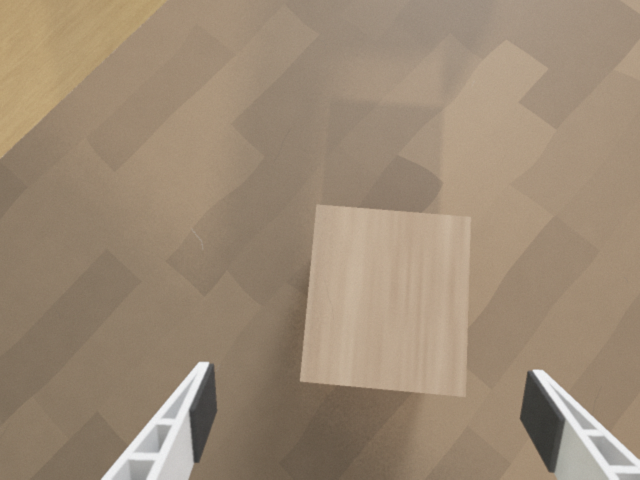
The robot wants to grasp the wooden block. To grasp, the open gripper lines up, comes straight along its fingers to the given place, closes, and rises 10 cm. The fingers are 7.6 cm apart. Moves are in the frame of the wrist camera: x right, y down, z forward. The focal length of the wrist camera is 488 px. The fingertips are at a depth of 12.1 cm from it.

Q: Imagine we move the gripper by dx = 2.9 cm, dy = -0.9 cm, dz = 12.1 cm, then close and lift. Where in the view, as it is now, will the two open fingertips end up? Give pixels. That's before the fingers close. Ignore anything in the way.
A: (326, 295) and (479, 298)

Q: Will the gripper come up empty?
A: Yes
